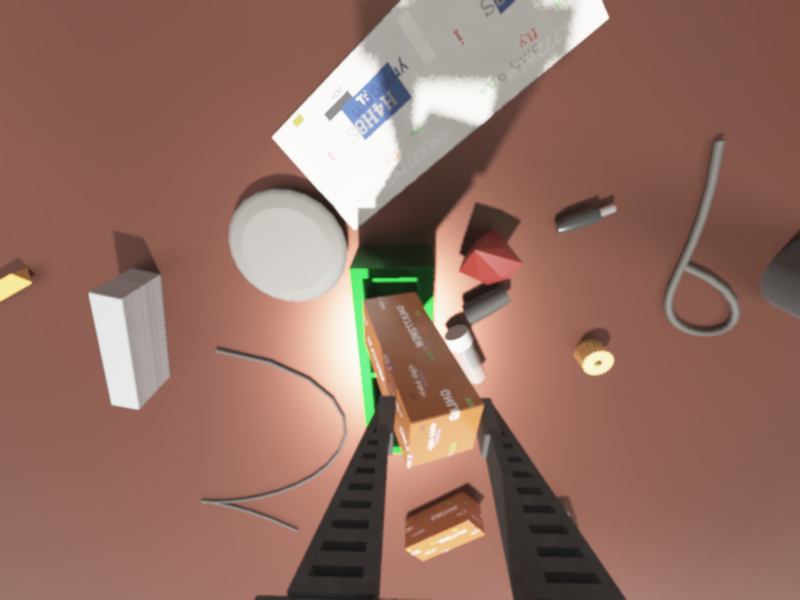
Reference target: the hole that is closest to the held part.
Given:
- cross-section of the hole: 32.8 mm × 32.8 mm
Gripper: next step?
Swing the held part's back end 20° left and 6° towards the camera, pivoting on its tip. Turn it 2° counterclockwise, as seen from its back end. Shift the held part 0.0011 m right and 0.0022 m towards the camera. Then guide it straight in.
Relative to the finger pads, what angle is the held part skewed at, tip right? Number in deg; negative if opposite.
-19
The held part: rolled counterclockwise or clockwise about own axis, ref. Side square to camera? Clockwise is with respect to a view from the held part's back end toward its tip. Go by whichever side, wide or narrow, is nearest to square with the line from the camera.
Clockwise
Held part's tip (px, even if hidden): [388, 317]
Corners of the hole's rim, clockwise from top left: [364, 280], [417, 279], [417, 324], [368, 324]
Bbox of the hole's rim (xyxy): [364, 279, 417, 324]
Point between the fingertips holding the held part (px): [434, 407]
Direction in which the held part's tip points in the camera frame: [-0.31, -0.56, 0.77]
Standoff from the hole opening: 0.0144 m
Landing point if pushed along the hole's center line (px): [390, 305]
